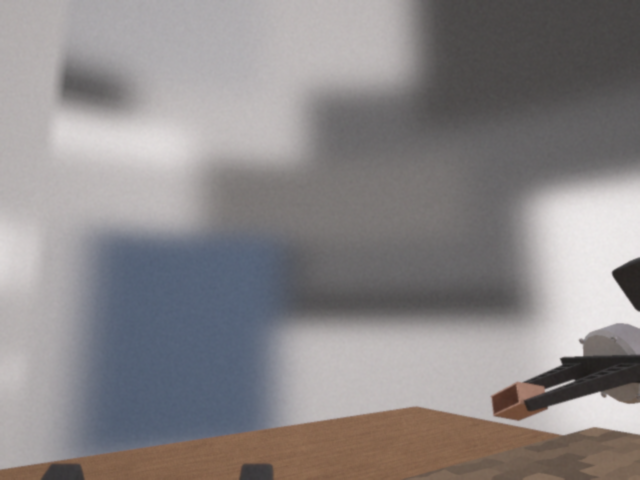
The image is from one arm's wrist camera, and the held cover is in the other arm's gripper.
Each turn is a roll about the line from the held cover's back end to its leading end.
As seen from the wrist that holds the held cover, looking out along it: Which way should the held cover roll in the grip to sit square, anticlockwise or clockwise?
anticlockwise
